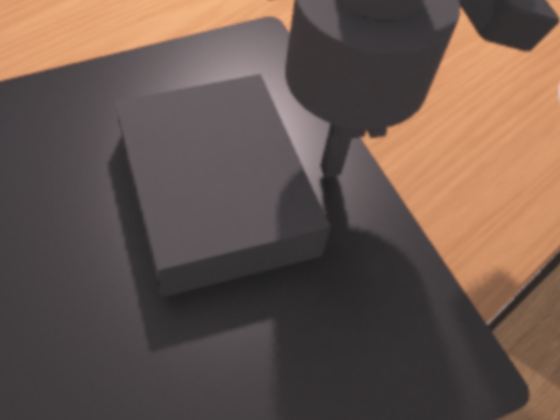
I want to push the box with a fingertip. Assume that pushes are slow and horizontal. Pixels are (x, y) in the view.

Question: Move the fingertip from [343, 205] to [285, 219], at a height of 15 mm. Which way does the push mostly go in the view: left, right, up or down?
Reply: left

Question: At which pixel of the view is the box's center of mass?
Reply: [215, 176]

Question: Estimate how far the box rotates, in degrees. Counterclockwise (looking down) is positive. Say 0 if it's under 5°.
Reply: -12
